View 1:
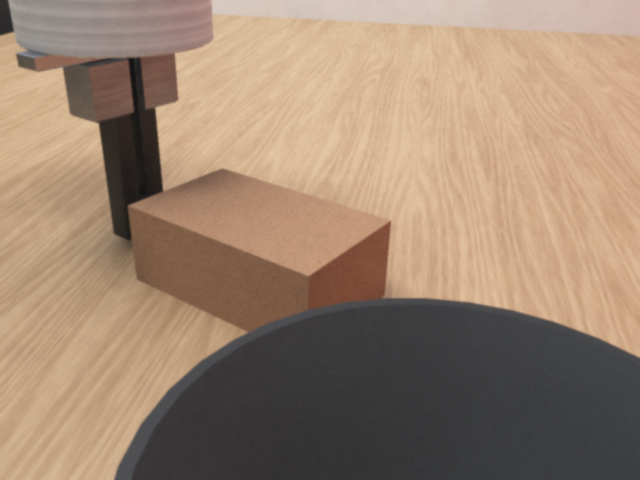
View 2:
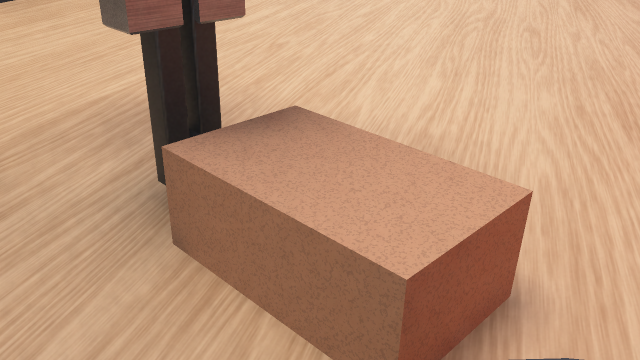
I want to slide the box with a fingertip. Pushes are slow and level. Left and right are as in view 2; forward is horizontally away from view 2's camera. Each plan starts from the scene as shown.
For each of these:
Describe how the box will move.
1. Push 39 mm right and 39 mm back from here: It slides along with almost no turn.
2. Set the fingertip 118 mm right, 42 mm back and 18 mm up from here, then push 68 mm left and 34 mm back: It slides, and turns clockwise by about 45° (seen from above).
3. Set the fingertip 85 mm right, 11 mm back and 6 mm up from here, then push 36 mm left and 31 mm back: It slides, and turns counterclockwise by about 20° (seen from above).
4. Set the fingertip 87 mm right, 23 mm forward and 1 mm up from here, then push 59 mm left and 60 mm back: It slides, and turns counterclockwise by about 40° (seen from above).
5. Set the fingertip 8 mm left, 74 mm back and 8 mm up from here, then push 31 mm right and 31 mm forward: It slides, and turns clockwise by about 20° (seen from above).
